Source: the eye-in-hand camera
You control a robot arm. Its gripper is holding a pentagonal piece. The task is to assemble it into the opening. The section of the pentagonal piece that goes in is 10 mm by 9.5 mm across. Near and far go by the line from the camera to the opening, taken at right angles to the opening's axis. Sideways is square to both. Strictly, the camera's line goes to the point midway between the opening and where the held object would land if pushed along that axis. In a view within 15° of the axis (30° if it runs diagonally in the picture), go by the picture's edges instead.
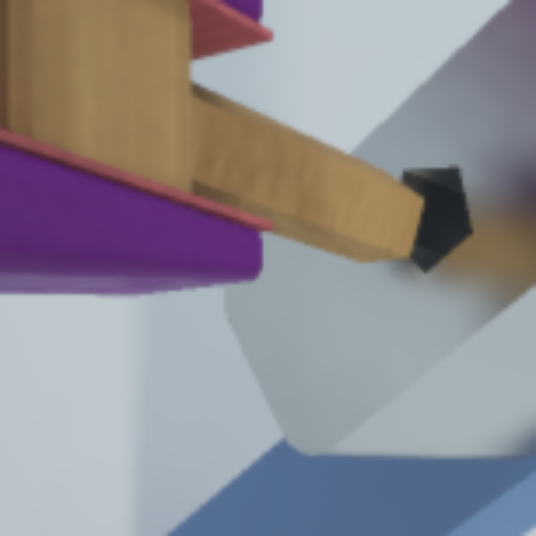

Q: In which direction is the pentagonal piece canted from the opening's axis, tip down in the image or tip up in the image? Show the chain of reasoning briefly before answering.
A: Tip at (386, 220)
30 mm back along its center line: (132, 120)
If it were straight, that would be at (133, 133)
The difference has a component of 12.2 px up in the image
At about 12.87 px/mm, that's 12.2 / 12.87 = 0.9 mm
Its back end leans asin(0.9 / 30) = 2° that way, so its tip points down in the image
So: Down
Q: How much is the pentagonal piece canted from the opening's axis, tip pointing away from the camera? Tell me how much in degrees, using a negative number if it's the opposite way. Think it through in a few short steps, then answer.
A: If it were straight, the pentagonal piece would be seen about 42° from end-on
It's seen about 43° from end-on
Its back end leans 43 - 42 = 1° away from the camera, so its tip points towards the camera
So: -1
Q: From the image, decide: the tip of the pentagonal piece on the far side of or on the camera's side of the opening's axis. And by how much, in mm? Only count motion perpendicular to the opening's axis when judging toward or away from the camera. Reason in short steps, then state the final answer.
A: Tip at (386, 220), opening at (428, 215)
Gap along the axis ≈ 2.2 mm
Pushed straight in, it lands at (399, 225)
Its miss has a component of 25.3 px away from the camera
Scale that way ≈ 7.49 px/mm
Offset = 25.3 / 7.49 = 3.4 mm
So: Far side, 3.4 mm
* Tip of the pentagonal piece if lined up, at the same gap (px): (415, 210)
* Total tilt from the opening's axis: 2°
